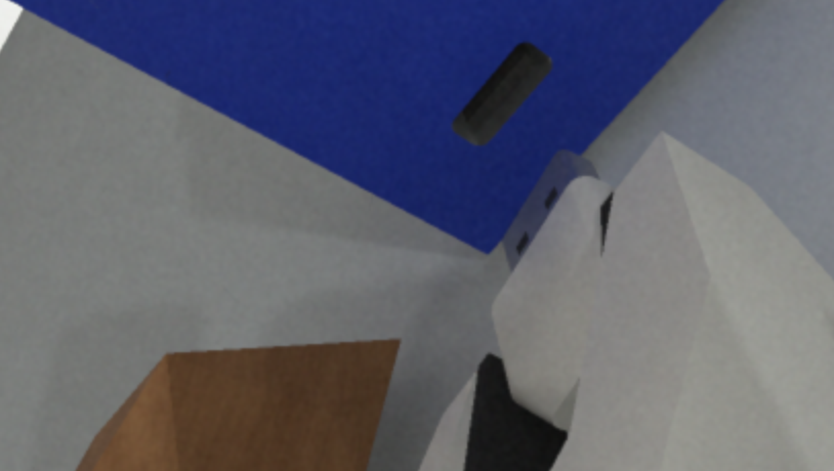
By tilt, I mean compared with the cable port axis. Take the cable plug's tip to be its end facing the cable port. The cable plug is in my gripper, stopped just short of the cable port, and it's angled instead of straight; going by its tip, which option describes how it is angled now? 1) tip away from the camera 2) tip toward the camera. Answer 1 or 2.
1
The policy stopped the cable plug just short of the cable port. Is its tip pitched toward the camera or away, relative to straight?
Its tip is pitched away from the camera.
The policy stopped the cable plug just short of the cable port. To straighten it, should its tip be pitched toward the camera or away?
Its tip should be pitched toward the camera.
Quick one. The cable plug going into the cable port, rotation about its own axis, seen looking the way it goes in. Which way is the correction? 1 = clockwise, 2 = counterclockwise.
1
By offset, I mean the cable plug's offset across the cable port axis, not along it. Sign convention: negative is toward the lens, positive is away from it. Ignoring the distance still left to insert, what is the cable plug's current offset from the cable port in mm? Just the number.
5.9
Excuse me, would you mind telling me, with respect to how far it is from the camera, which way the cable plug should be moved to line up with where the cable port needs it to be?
Nearer the camera
